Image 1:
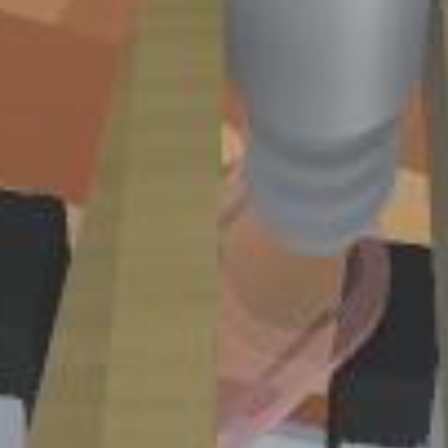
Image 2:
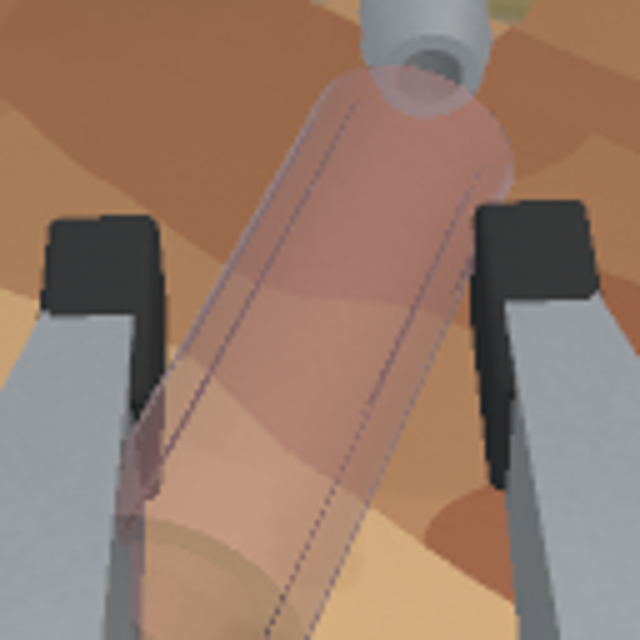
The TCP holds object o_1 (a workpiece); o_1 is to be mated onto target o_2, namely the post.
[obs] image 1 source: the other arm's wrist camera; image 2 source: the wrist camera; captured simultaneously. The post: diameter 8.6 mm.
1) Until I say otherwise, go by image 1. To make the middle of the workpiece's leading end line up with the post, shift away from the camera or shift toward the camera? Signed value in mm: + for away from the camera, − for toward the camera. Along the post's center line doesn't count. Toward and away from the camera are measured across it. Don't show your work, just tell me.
-0.2

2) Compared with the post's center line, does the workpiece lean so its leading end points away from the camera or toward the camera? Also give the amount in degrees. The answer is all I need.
Toward, 4°

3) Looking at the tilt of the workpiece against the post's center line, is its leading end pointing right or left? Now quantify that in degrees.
Right, 21°

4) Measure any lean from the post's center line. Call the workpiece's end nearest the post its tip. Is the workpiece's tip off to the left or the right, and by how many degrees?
The right, 21°

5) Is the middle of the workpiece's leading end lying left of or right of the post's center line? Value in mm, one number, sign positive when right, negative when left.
-1.4

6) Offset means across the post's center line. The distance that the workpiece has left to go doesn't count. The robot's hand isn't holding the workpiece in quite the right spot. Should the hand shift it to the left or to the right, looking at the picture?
It should shift it to the right.

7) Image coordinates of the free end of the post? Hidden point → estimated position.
(318, 199)

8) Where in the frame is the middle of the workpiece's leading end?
(291, 254)

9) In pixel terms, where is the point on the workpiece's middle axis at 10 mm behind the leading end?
(230, 319)

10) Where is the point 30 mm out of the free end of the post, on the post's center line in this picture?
(307, 432)

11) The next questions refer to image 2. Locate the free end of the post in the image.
(429, 76)

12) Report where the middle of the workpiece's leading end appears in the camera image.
(412, 145)

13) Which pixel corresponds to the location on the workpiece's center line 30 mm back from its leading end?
(232, 506)

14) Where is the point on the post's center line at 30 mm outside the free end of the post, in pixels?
(465, 428)

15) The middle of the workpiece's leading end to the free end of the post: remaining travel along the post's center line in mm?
6.7 mm

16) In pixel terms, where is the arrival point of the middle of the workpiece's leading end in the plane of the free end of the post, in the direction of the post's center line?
(406, 78)

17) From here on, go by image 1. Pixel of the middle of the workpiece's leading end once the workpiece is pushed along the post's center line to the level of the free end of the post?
(292, 195)

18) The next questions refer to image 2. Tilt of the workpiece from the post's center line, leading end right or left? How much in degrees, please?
Right, 21°
